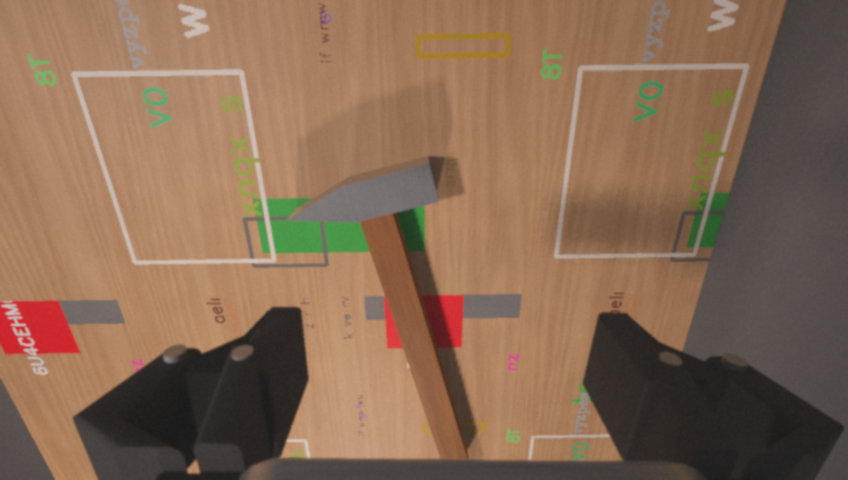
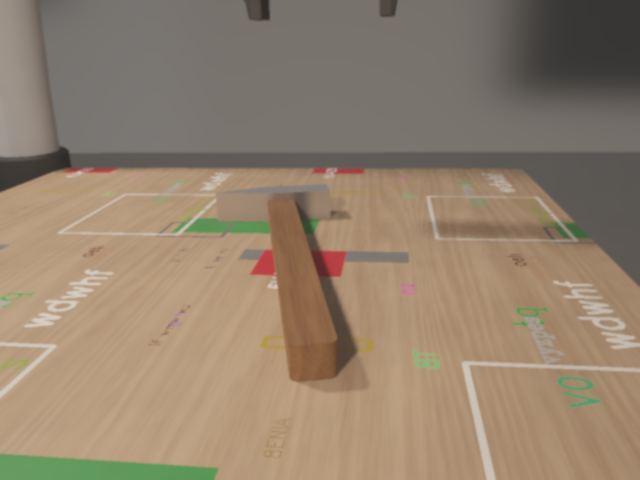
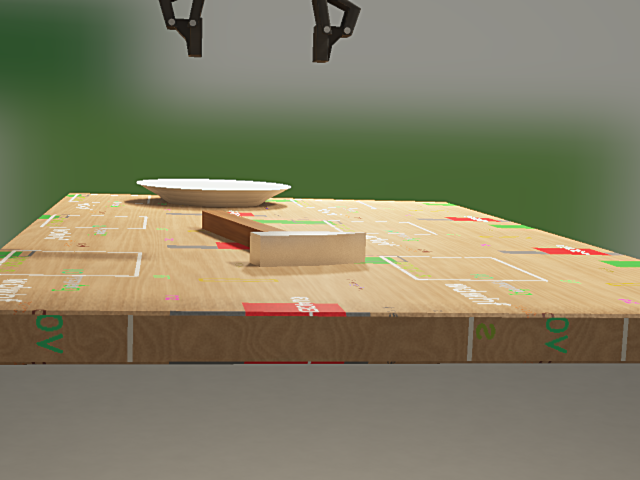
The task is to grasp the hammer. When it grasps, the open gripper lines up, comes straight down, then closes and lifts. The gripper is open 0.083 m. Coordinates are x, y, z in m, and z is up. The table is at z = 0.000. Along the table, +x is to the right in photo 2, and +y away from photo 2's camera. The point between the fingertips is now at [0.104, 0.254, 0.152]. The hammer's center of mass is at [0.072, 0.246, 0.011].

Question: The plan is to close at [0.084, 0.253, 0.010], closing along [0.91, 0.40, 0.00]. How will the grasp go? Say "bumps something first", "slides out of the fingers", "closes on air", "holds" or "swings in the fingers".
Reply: holds
